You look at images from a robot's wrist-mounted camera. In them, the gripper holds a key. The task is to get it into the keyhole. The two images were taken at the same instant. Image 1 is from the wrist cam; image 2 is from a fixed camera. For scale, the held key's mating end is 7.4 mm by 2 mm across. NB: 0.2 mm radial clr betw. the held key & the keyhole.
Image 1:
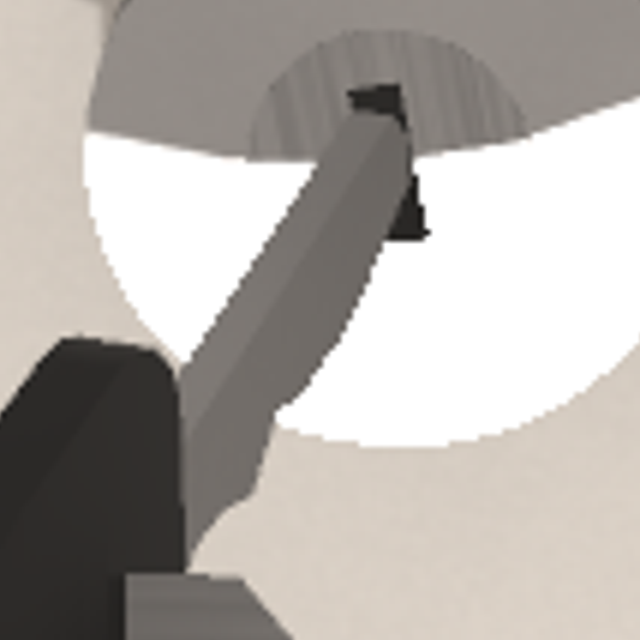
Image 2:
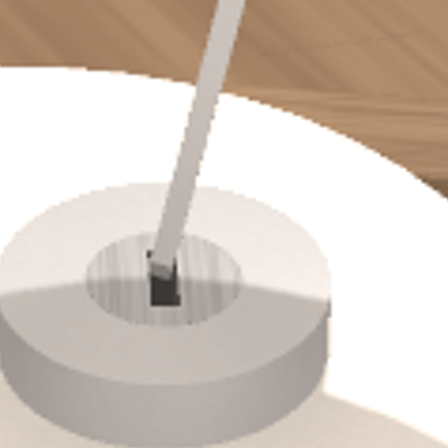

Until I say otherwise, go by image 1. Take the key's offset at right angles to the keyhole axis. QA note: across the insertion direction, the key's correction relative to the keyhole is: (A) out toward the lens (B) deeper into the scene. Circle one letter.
B
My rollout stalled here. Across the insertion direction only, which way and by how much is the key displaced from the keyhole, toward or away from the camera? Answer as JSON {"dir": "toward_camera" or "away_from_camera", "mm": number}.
{"dir": "toward_camera", "mm": 1}
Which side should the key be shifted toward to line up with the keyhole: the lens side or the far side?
the far side
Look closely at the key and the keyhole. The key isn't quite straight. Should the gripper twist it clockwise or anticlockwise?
anticlockwise
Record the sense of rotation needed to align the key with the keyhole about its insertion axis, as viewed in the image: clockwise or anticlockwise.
anticlockwise
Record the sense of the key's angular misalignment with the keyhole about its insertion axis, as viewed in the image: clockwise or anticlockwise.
clockwise
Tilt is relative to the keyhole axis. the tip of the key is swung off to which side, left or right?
right
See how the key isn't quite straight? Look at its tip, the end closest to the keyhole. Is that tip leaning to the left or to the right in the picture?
Right
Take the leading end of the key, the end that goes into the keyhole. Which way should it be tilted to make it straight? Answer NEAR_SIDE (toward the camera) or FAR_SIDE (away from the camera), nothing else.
FAR_SIDE
